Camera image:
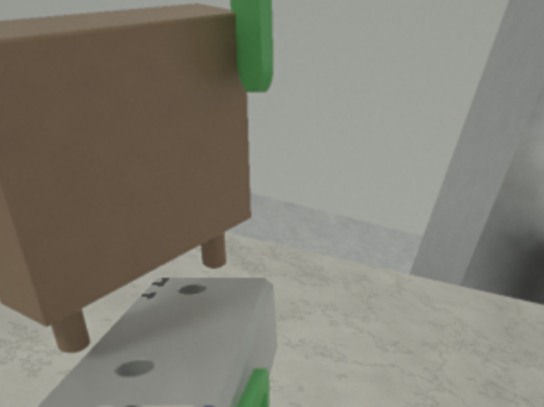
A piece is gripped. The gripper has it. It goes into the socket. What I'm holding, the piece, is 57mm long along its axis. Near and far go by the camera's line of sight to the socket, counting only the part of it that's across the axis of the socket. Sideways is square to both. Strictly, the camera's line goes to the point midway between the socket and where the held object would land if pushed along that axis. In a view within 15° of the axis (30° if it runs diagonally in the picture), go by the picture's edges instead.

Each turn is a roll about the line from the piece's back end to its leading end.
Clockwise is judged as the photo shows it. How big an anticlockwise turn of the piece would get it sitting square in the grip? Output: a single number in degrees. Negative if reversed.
-25
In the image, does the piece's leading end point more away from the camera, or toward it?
away
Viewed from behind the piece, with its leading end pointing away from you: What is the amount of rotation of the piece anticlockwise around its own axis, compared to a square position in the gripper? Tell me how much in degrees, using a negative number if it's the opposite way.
+25
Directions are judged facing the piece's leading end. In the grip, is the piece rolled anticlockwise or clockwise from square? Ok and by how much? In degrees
clockwise, 25 degrees
